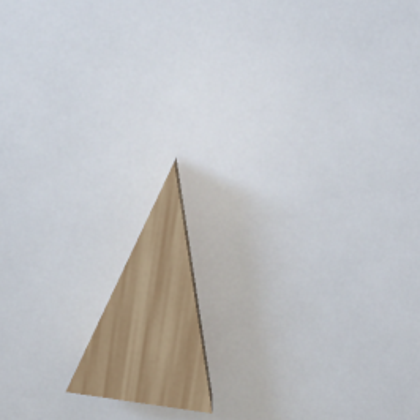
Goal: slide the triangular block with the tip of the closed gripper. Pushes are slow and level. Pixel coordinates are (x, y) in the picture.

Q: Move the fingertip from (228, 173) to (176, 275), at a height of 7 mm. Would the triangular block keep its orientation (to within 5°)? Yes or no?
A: No
